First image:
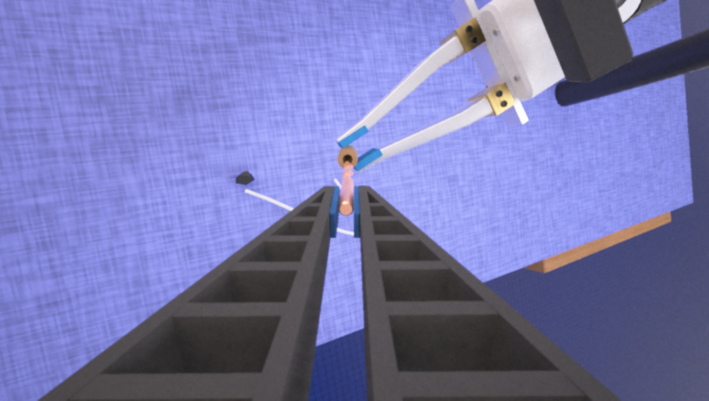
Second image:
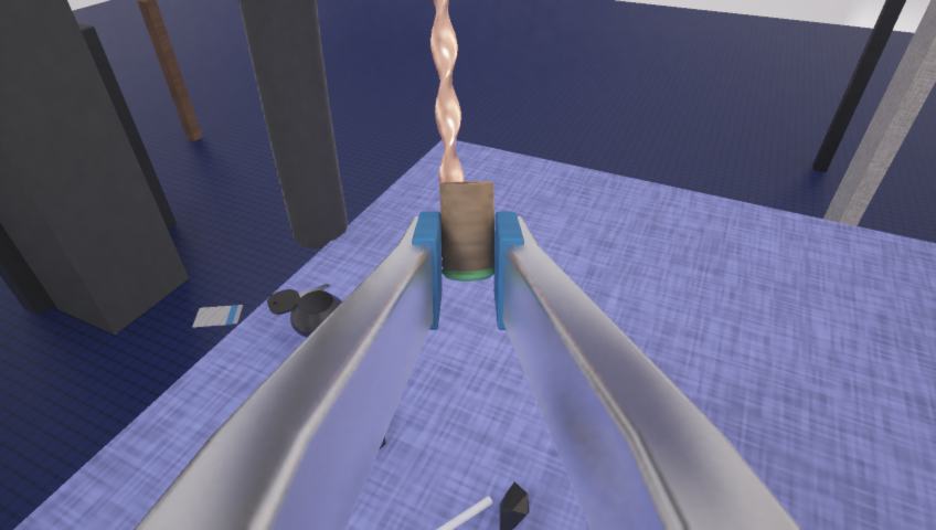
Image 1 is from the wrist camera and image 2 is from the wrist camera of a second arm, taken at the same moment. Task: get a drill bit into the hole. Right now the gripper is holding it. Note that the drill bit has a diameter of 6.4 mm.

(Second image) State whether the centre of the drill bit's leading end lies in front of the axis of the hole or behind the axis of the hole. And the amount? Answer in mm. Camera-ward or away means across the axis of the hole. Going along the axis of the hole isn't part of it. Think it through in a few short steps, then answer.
Leading end at (451, 181), hole at (466, 182)
Gap along the axis ≈ 0.2 mm
Pushed straight in, it lands at (451, 182)
Its miss has a component of 0.3 px away from the viewer
Scale that way ≈ 0.24 px/mm
Offset = 0.3 / 0.24 = 1.2 mm
Final answer: 1.2 mm behind
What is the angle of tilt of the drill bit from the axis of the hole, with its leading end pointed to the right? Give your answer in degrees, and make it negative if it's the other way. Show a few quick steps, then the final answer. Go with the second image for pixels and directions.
Leading end at (451, 181)
30 mm back along its center line: (444, 56)
If it were straight, that would be at (447, 56)
The difference has a component of 3.2 px to the left
At about 4.13 px/mm, that's 3.2 / 4.13 = 0.8 mm
Its back end leans asin(0.8 / 30) = 2° that way, so its leading end points to the right
Final answer: 2
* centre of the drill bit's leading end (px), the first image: (348, 165)
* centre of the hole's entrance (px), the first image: (347, 159)
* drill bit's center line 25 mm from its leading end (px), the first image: (348, 174)
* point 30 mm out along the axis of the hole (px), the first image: (346, 168)
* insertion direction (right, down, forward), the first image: [-0.01, -0.29, 0.96]
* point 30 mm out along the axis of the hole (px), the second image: (463, 56)
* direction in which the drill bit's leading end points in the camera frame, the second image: [0.05, 0.98, 0.19]
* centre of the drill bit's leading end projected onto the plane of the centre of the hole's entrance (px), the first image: (348, 165)
